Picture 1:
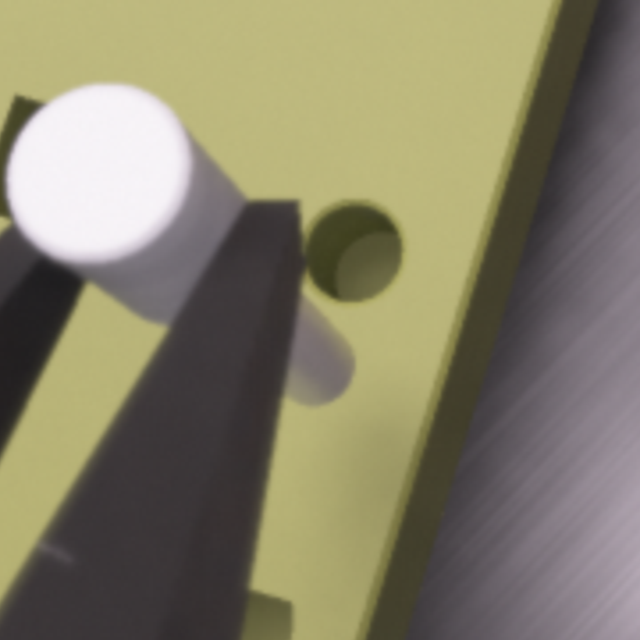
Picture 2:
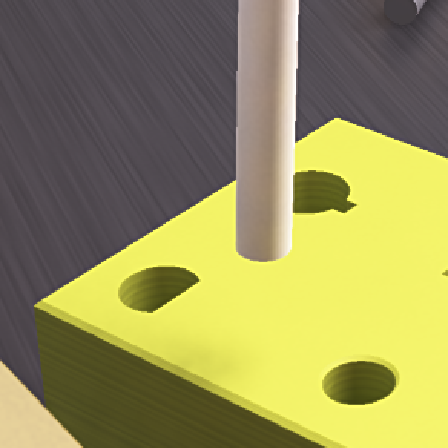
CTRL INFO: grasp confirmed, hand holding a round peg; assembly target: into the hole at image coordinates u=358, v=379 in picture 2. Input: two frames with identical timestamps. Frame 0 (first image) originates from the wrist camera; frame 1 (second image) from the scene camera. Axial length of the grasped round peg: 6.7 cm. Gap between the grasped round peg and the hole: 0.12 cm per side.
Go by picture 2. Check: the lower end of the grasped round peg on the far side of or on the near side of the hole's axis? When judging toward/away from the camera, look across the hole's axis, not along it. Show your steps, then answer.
Picture 2: tip at x=263, y=246, hole at x=358, y=379
Picture 1: tip at x=314, y=365, hole at x=352, y=252
Let g be the gap along the axis, d the offset away from picture 2's camera, and s the offset to the right in picture 2
s ≈ -11.4 mm
In picture 2 it looks 17.4 mm out along the axis: 0.8 g + 0.6 d + 0.02 s = 17.4
In picture 1 it looks 9.5 mm across the axis (down is positive): 0.92 d - 0.39 s = 9.5
Solving: g = 17.9 mm, d = 5.5 mm
Answer: Far side
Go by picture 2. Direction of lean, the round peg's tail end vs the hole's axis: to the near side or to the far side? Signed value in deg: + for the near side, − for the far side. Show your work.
Tip at x=263, y=246
30 mm back along its center line: x=267, y=39
If it were straight, that would be at x=250, y=37
The difference has a component of 2.8 px to the near side
At about 3.7 px/mm, that's 2.8 / 3.7 = 0.8 mm
Its tail end leans asin(0.8 / 30) = 2° that way, so its tip points to the far side
Answer: 2
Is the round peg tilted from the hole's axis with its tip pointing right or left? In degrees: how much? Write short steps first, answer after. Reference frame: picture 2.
Tip at x=263, y=246
30 mm back along its center line: x=267, y=39
If it were straight, that would be at x=250, y=37
The difference has a component of 16.8 px right
At about 8.32 px/mm, that's 16.8 / 8.32 = 2.0 mm
Its tail end leans asin(2.0 / 30) = 4° that way, so its tip points left
Answer: 4° left
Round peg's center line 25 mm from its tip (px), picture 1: x=253, y=310
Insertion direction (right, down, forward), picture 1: [0.02, 0.29, 0.96]
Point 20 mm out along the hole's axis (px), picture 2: x=354, y=249
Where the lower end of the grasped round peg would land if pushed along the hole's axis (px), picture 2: x=270, y=361
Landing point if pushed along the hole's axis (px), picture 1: x=349, y=383
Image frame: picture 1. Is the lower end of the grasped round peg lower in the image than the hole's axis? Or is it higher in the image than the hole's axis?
Lower
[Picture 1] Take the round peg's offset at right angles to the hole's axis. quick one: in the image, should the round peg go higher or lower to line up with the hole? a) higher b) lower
a
